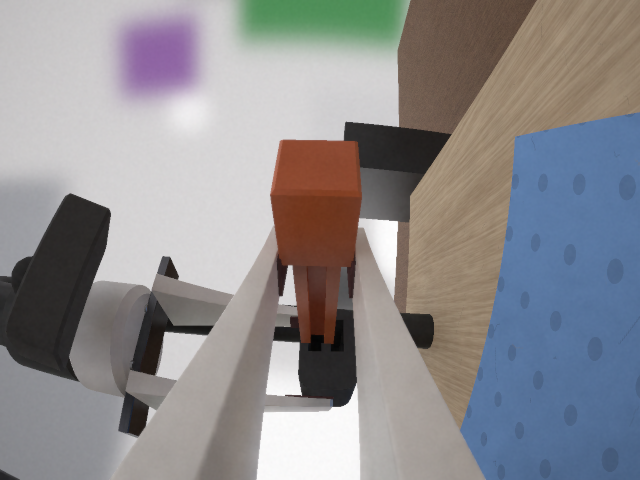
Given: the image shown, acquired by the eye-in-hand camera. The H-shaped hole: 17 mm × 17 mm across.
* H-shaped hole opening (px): (326, 335)
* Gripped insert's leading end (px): (317, 329)
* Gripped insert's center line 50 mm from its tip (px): (317, 274)
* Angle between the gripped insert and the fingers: 66.5°
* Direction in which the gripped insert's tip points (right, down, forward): [-0.01, 0.59, 0.80]
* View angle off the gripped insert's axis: 23.3°
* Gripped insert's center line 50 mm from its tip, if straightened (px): (317, 272)
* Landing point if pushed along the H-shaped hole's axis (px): (317, 333)

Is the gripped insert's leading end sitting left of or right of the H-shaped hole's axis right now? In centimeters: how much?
Left, 0.4 cm

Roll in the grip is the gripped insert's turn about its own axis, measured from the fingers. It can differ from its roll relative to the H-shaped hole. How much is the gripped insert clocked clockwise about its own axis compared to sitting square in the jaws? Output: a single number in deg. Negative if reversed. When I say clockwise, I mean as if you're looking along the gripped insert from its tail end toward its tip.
0.0

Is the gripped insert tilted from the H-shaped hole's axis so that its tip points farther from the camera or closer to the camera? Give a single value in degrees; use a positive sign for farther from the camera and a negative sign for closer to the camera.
0.7
